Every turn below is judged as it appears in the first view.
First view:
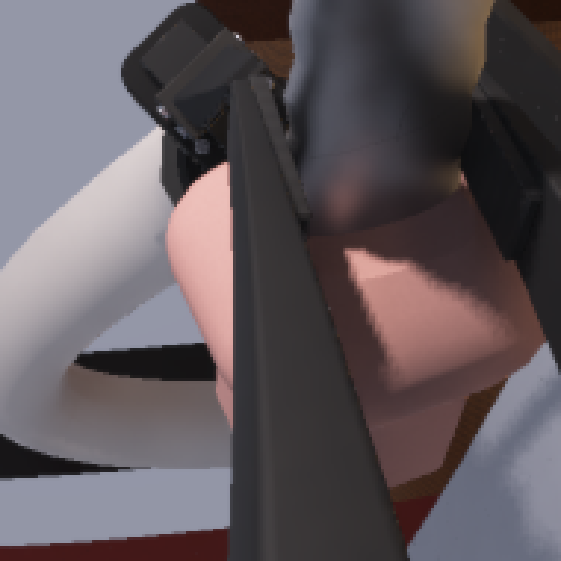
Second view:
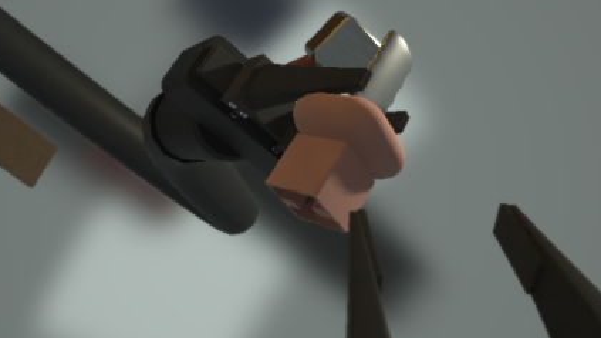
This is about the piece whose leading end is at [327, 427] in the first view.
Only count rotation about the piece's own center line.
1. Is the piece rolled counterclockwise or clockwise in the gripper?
Counterclockwise
